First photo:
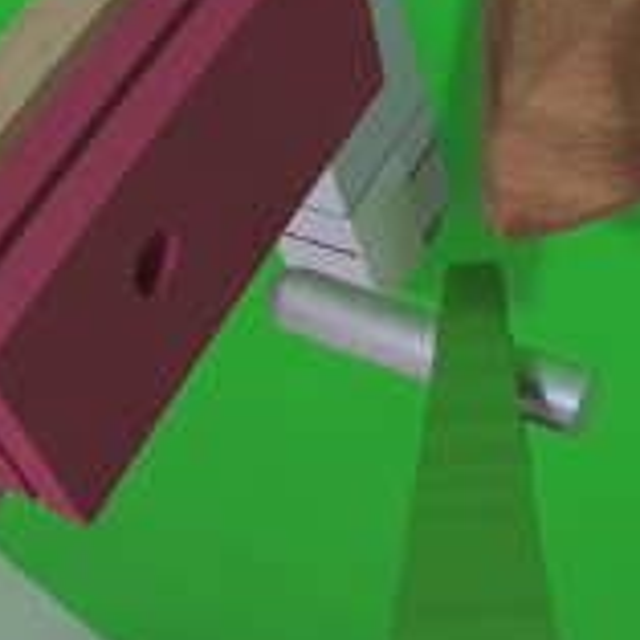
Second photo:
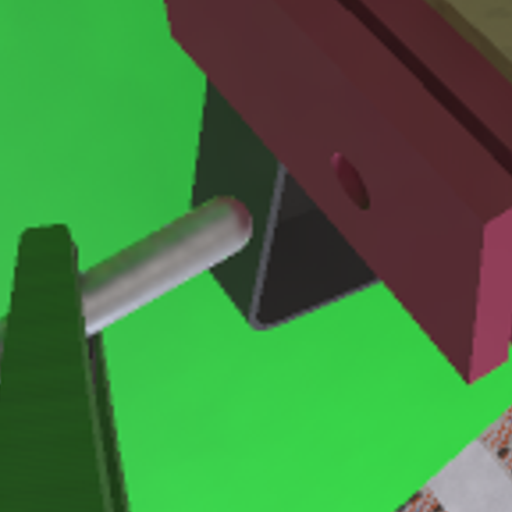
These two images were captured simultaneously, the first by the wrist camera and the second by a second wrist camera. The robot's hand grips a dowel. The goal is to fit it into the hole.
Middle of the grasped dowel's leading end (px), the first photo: (271, 288)
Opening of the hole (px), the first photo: (156, 263)
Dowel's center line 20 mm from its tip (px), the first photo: (469, 362)
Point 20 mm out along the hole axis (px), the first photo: (343, 334)
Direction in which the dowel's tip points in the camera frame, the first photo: [-0.90, -0.32, 0.31]
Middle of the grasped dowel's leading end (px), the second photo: (247, 211)
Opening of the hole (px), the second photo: (351, 181)
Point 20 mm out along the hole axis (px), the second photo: (183, 277)
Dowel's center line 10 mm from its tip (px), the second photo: (162, 260)
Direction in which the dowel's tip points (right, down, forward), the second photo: [0.86, -0.49, 0.14]
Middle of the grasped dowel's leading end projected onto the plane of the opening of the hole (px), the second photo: (337, 160)
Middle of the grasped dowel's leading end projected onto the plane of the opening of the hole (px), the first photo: (172, 251)
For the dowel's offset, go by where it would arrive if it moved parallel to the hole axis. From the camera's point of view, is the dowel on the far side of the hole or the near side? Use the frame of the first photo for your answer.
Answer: The far side
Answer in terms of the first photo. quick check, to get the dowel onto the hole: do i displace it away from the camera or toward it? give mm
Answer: toward the camera, 2 mm
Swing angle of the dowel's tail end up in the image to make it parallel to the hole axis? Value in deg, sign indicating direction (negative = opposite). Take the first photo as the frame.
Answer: 0
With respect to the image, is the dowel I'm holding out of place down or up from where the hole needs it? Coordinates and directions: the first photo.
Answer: up
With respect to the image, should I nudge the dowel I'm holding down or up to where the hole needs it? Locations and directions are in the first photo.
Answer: down
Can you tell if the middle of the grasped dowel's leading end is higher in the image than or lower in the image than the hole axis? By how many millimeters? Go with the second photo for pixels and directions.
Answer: 3 mm higher
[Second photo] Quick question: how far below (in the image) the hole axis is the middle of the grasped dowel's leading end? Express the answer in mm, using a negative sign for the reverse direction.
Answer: -3
